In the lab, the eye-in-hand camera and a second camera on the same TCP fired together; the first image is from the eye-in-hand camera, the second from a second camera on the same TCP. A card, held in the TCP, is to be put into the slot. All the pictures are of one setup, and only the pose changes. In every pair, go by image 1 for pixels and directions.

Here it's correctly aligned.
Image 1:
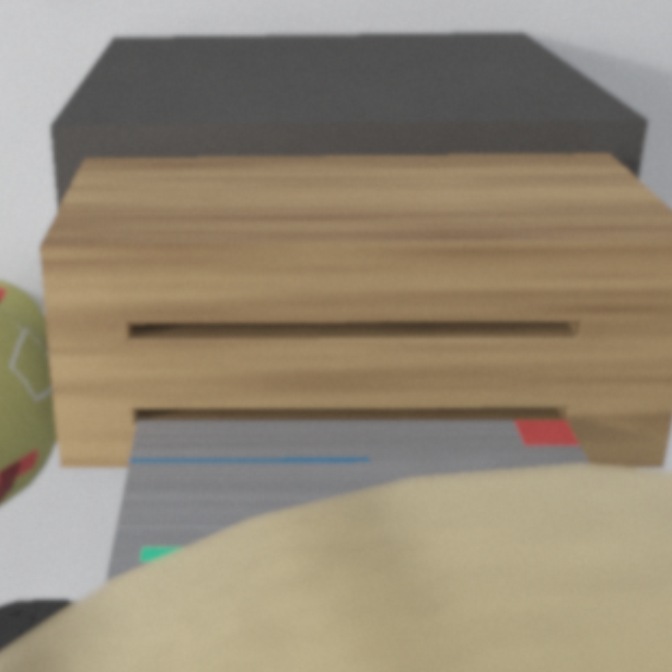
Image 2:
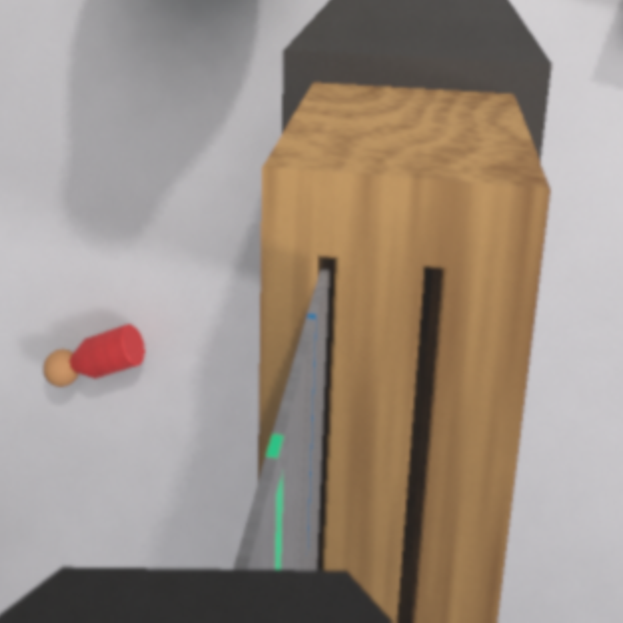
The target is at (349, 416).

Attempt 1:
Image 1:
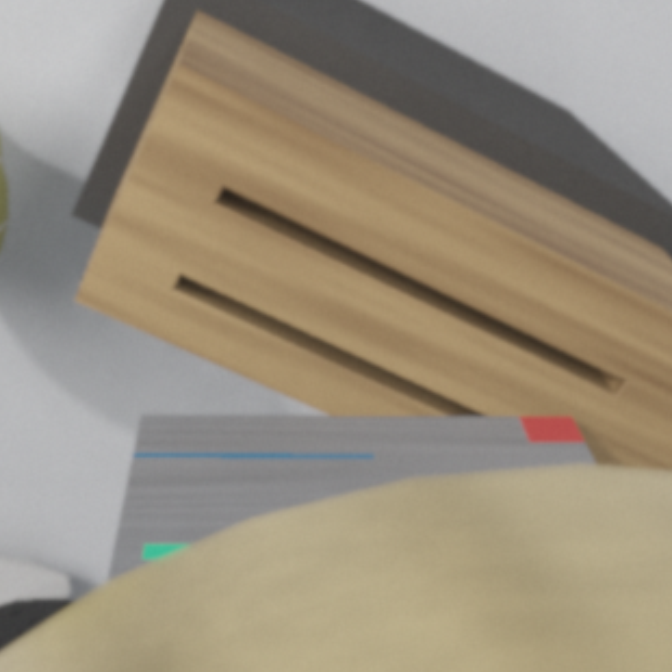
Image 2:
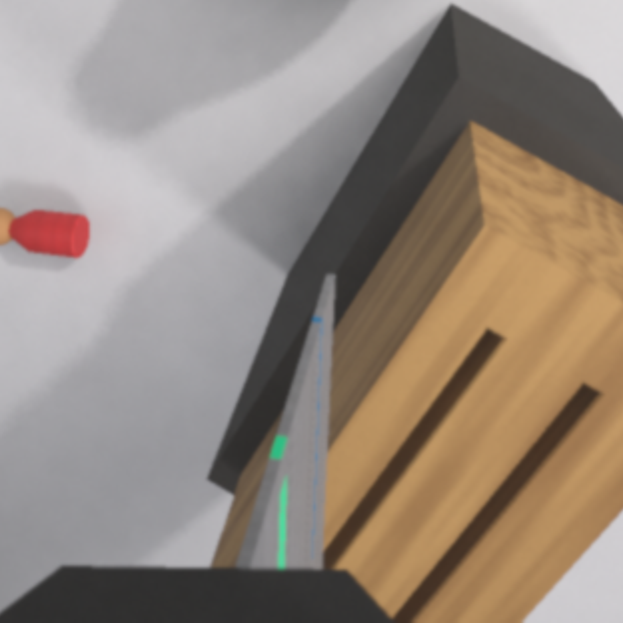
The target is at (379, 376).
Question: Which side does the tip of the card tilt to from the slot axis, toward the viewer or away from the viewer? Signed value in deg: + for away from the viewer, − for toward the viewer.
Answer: 0
